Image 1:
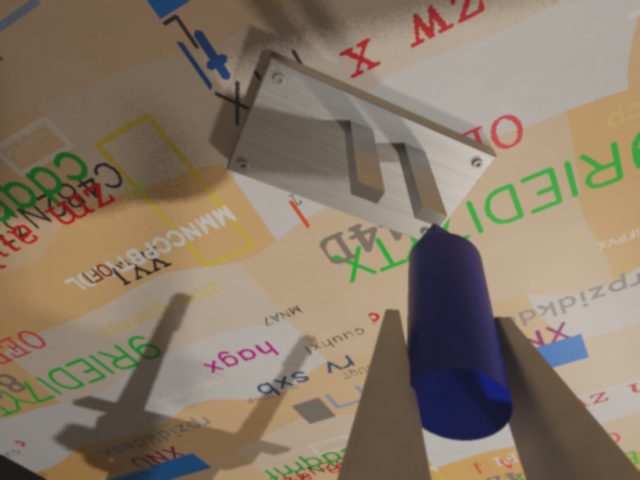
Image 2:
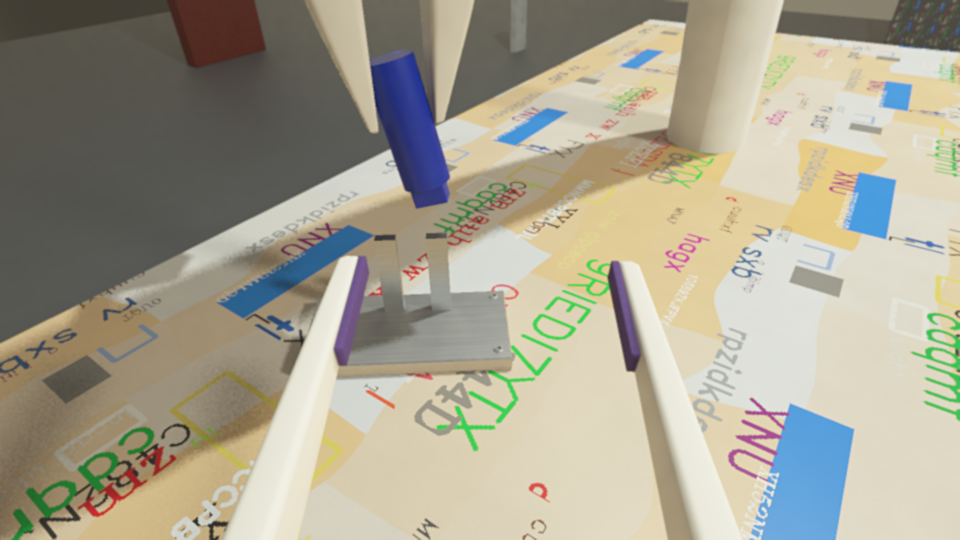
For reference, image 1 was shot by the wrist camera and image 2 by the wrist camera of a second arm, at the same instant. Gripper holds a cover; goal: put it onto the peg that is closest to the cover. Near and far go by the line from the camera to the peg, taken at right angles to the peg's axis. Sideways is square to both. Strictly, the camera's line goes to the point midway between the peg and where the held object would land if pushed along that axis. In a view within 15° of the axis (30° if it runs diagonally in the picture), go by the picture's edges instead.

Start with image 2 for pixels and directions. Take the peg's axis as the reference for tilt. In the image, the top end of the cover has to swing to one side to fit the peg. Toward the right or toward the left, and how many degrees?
Toward the right, 12°
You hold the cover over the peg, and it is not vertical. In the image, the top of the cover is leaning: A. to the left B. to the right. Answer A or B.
A
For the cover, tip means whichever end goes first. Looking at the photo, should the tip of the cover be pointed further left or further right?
It should be pointed further left.
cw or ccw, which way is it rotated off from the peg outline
cw
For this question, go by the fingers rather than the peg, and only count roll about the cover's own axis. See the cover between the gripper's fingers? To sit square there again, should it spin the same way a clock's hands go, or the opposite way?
It should spin the opposite way to a clock's hands, by 25°.
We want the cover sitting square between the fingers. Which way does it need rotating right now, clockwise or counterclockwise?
It needs rotating counterclockwise, by 25°.
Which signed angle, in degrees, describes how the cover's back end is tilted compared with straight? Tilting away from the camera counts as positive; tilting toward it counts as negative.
+5°
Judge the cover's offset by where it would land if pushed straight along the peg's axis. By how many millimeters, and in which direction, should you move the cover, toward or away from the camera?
1.6 mm toward the camera
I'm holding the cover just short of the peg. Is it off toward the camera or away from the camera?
It's off away from the camera.
